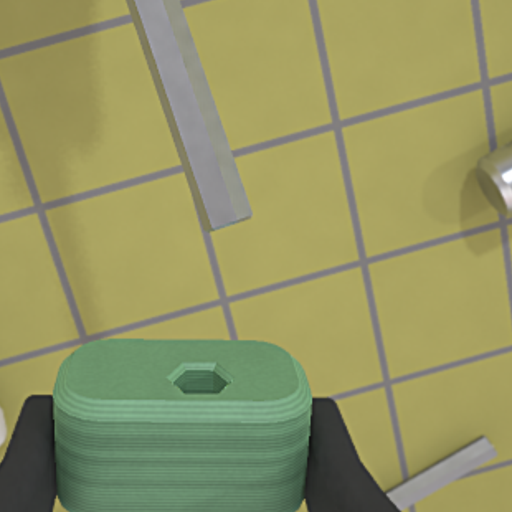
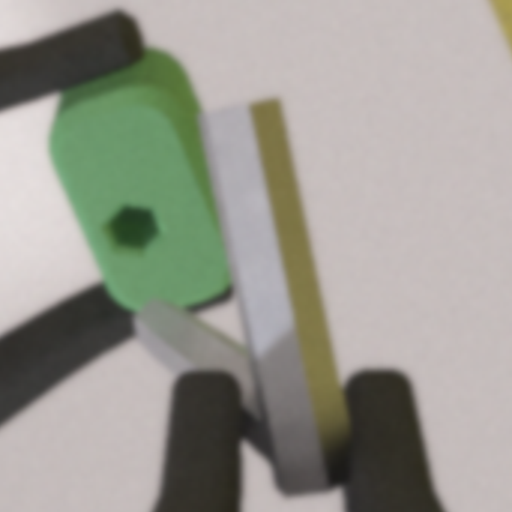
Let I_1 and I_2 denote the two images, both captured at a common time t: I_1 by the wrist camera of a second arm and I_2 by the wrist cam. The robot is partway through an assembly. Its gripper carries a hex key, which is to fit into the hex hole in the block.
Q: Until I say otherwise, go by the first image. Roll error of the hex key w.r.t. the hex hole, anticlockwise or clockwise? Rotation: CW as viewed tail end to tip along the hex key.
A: clockwise
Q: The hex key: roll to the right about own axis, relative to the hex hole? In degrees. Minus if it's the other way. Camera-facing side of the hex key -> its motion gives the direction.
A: -11
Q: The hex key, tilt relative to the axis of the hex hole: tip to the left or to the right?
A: right
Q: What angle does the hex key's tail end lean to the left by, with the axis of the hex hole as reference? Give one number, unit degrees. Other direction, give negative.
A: 21
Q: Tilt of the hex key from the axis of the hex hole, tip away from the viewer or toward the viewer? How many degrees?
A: 19° toward
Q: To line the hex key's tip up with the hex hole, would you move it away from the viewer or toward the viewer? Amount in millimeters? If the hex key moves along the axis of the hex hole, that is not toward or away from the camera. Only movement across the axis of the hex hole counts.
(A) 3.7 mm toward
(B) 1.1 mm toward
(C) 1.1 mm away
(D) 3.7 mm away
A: A
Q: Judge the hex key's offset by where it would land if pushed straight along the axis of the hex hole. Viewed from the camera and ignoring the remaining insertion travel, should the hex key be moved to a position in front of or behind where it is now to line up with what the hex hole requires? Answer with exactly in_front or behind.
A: in_front
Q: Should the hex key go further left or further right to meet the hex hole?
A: left
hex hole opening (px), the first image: [200, 377]
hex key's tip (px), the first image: [229, 225]
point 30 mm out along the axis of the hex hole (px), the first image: [206, 182]
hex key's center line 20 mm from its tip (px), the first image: [184, 94]
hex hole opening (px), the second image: [134, 230]
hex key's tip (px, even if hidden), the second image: [158, 323]
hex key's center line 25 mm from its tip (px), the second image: [190, 347]
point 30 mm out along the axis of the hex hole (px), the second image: [122, 339]
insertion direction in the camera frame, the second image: [-0.04, -0.31, 0.95]
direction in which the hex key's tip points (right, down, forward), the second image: [-0.23, 0.13, 0.96]
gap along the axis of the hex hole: 22.7 mm
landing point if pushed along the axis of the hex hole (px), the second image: [163, 242]
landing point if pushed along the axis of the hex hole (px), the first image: [223, 365]
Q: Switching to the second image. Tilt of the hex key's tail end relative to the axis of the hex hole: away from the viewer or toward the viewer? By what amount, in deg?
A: 26° toward
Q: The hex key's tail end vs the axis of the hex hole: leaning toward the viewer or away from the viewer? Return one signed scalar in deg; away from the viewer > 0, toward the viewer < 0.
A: -26
